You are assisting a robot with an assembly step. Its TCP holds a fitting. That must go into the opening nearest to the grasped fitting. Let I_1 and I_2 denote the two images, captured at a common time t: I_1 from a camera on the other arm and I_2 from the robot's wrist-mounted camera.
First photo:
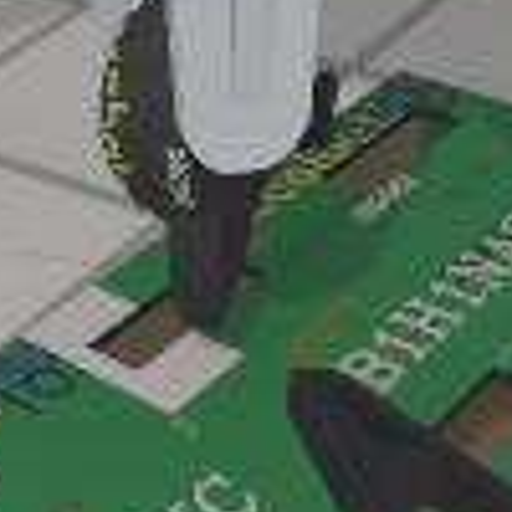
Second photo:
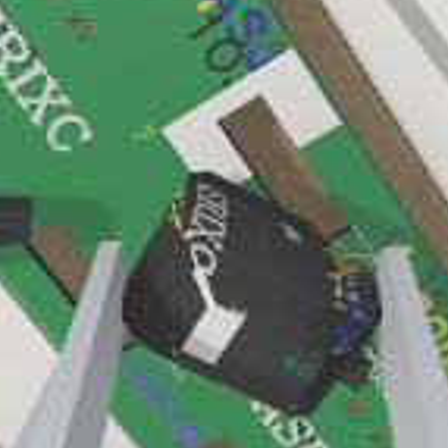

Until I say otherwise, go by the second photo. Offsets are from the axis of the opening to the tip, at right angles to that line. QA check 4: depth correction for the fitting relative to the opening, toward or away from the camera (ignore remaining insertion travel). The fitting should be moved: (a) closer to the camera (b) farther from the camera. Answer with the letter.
a
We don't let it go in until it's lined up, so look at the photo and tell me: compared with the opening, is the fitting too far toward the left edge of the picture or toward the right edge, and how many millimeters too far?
Toward the left edge, 3.8 mm
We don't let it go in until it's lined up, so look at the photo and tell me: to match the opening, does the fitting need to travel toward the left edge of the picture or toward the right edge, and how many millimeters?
Toward the right edge, 3.8 mm
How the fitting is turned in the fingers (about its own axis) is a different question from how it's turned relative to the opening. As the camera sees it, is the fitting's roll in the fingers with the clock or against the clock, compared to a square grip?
with the clock
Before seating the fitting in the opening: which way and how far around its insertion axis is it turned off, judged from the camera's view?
counterclockwise 27°
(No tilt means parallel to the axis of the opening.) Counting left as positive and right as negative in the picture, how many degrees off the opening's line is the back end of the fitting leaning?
-5°
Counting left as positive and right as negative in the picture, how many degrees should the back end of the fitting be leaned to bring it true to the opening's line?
5°
